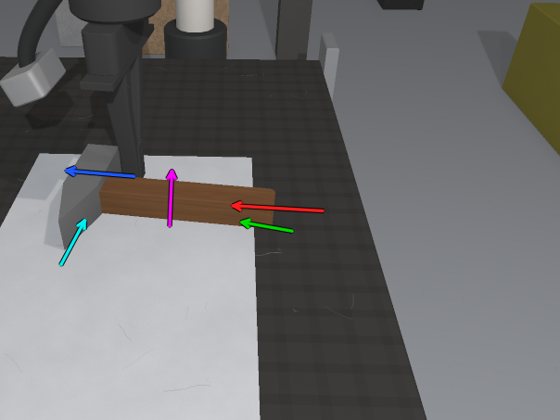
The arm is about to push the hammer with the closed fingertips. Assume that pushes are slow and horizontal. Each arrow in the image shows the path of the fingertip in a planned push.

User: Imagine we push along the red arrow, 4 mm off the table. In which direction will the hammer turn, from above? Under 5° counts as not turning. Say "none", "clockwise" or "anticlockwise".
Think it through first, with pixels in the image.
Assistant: The push goes from (322, 210) to (233, 205).
In the image, it goes mostly left.
The center of mass is at (97, 187). Projected to the push's height, it's at (98, 197).
The push's line passes through the center of mass.
Pushing left, through the center of mass, slides it with almost no turn.
Answer: none
